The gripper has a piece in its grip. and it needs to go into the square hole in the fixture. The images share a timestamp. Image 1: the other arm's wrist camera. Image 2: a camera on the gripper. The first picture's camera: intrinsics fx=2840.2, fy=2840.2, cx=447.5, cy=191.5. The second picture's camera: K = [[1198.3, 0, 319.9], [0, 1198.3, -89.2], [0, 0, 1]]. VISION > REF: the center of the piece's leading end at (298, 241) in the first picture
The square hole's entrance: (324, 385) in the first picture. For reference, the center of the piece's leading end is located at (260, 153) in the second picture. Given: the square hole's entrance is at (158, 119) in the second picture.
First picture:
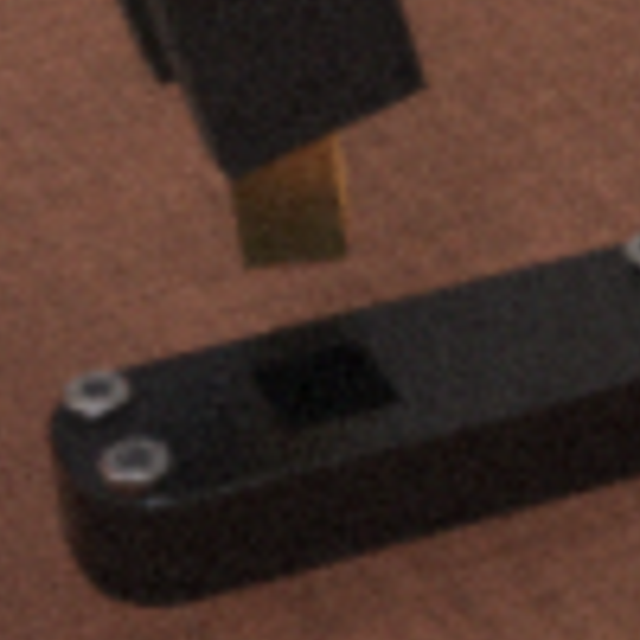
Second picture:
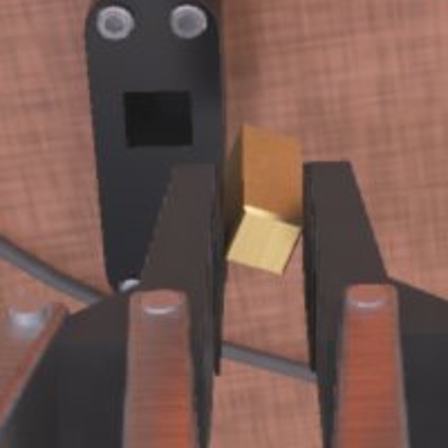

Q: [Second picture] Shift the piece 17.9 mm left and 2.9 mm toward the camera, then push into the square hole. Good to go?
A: Not yet. Tilt the piece's back end 5° away from the camera, pivoting on its tip. Twist it 21° counterclockwise, as seen from its back end. Then make that move, and push it straight in.
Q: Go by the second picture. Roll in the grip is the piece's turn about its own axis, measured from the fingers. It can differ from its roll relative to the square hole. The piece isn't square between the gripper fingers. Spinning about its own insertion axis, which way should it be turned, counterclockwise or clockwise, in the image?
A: counterclockwise
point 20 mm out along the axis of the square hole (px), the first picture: (312, 202)
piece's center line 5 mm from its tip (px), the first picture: (291, 198)
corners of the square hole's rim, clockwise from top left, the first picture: (245, 368), (359, 339), (404, 401), (287, 433)
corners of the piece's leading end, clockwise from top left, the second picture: (244, 125), (293, 140), (275, 182), (227, 167)
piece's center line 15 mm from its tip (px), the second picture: (262, 204)
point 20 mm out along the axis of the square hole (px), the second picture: (149, 192)
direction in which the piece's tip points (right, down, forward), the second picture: [-0.07, -0.35, 0.93]
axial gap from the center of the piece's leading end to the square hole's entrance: 5.0 mm
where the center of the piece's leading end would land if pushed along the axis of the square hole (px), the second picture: (260, 136)
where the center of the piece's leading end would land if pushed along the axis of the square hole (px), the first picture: (301, 284)
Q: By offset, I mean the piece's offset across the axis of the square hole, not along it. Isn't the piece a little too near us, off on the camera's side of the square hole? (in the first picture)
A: No
